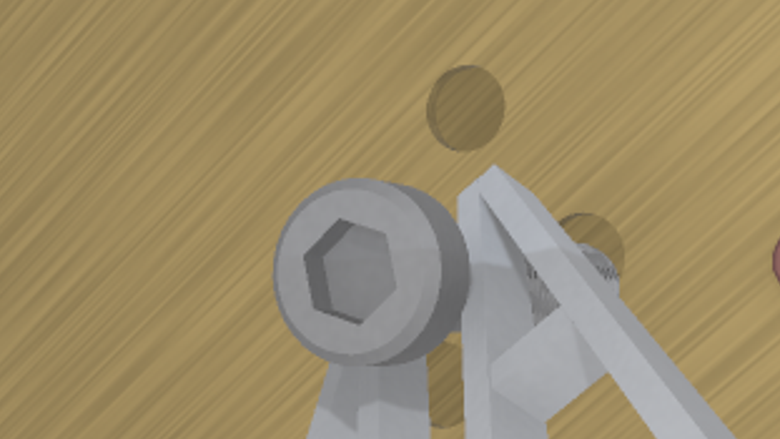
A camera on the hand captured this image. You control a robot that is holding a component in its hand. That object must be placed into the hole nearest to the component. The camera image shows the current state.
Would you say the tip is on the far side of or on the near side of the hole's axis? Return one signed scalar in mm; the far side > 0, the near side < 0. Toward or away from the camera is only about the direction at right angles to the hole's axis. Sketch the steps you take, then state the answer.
Tip at (578, 288), hole at (582, 257)
Gap along the axis ≈ 6.1 mm
Pushed straight in, it lands at (604, 289)
Its miss has a component of 24.2 px to the near side
Scale that way ≈ 10.31 px/mm
Offset = 24.2 / 10.31 = 2.3 mm
Answer: -2.3
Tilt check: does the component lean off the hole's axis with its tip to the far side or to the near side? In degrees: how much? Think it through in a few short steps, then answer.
Tip at (578, 288)
30 mm back along its center line: (438, 278)
If it were straight, that would be at (424, 279)
The difference has a component of 14.1 px to the near side
At about 12.34 px/mm, that's 14.1 / 12.34 = 1.1 mm
Its back end leans asin(1.1 / 30) = 2° that way, so its tip points to the far side
Answer: far side, 2°
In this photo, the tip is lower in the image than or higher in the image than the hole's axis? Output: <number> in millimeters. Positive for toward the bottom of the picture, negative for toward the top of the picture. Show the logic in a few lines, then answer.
Tip at (578, 288), hole at (582, 257)
Gap along the axis ≈ 6.1 mm
Pushed straight in, it lands at (604, 289)
Its miss has a component of 30.5 px toward the bottom of the picture
Scale that way ≈ 11.01 px/mm
Offset = 30.5 / 11.01 = 2.8 mm
Answer: +2.8
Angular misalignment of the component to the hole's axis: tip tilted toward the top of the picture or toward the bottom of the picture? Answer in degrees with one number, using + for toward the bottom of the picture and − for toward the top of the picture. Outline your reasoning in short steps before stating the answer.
Tip at (578, 288)
30 mm back along its center line: (438, 278)
If it were straight, that would be at (424, 279)
The difference has a component of 2.8 px toward the top of the picture
At about 13.79 px/mm, that's 2.8 / 13.79 = 0.2 mm
Its back end leans asin(0.2 / 30) = 0° that way
Answer: 0
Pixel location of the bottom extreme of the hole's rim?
(578, 302)
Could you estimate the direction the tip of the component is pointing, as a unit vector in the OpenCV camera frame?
[0.44, 0.02, 0.90]
